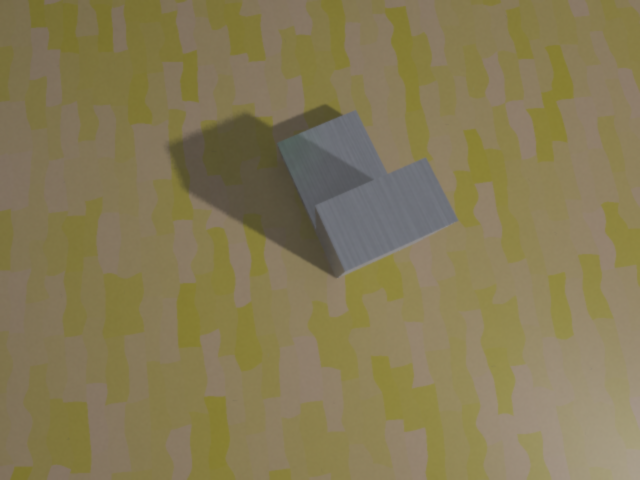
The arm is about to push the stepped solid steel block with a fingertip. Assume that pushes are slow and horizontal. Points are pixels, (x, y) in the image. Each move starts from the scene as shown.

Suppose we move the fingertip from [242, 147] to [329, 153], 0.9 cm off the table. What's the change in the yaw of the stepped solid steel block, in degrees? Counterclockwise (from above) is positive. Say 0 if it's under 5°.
-34

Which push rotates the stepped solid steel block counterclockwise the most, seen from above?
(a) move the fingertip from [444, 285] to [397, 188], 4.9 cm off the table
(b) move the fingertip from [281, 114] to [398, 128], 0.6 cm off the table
(a)

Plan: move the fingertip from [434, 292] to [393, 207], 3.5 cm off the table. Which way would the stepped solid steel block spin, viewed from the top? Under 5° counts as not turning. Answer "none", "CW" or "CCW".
CCW
